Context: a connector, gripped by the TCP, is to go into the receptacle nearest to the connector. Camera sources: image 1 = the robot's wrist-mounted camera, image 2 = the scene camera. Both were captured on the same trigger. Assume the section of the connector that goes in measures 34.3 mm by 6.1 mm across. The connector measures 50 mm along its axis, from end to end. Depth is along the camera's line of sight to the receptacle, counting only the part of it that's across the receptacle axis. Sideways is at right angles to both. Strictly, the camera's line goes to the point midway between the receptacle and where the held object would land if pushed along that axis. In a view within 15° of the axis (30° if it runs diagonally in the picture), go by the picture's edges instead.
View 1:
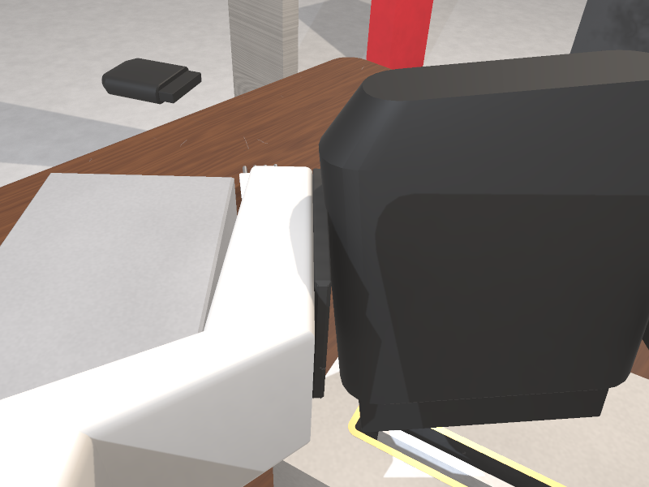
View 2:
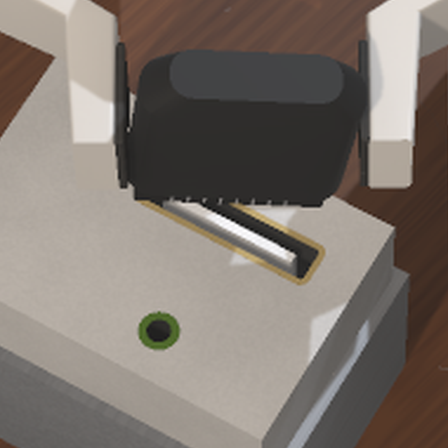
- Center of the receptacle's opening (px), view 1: x=457, y=460
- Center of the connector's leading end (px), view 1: x=475, y=408
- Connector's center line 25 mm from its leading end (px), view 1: x=490, y=277
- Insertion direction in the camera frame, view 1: [-0.04, 0.78, 0.63]
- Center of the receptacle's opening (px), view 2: x=228, y=223
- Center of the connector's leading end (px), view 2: x=227, y=188
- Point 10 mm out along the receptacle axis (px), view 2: x=227, y=198
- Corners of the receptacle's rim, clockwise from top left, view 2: x=156, y=167, x=320, y=251, x=302, y=280, x=137, y=195
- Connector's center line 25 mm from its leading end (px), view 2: x=241, y=134
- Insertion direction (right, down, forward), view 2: [0.04, 0.47, 0.88]
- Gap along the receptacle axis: 14.7 mm
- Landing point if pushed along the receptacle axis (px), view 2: x=229, y=224
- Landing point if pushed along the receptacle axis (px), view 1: x=456, y=459
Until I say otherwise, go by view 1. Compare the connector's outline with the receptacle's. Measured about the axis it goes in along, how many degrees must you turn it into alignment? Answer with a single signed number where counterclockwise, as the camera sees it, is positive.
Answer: -30 degrees
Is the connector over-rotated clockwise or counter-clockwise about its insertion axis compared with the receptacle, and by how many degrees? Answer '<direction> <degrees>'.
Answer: counter-clockwise 30
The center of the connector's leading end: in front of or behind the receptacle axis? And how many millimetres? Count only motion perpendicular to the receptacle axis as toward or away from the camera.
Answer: Behind, 0.2 mm
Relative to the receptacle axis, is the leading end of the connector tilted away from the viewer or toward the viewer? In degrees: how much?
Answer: Toward, 1 degree
